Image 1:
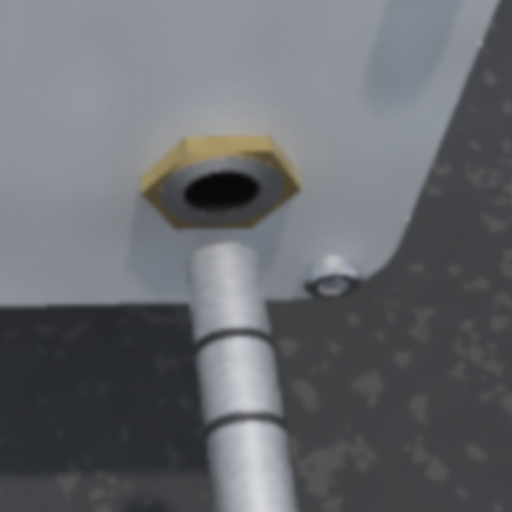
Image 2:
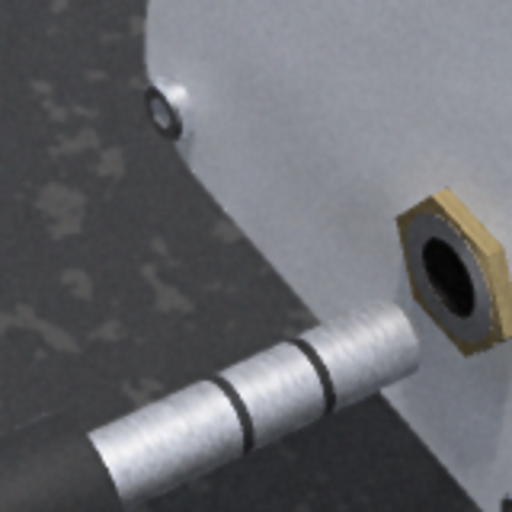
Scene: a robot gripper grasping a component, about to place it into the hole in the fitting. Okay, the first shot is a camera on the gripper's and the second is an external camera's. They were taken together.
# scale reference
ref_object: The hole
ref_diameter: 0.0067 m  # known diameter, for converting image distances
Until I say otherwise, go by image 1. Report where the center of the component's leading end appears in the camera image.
(220, 253)

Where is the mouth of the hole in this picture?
(221, 191)

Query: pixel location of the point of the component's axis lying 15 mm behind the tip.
(242, 410)

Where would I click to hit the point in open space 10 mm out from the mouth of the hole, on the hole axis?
(234, 292)

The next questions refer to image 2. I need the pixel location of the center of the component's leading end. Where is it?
(405, 331)

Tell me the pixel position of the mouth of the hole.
(449, 277)

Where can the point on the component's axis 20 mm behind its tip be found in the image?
(192, 431)

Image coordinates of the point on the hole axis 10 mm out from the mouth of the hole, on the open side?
(343, 325)

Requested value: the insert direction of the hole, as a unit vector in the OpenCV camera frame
[0.88, -0.32, 0.36]

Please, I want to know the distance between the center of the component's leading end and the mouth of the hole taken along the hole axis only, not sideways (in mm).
4

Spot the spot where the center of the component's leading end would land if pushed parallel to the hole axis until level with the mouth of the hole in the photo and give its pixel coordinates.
(442, 314)

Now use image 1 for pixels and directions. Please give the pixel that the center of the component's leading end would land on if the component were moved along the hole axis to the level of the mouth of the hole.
(216, 218)

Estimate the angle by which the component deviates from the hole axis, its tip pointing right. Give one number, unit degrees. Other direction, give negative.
0

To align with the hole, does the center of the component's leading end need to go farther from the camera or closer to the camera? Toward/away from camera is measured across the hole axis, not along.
closer

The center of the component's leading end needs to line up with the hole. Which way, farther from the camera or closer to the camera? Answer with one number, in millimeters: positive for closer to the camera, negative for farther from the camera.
4
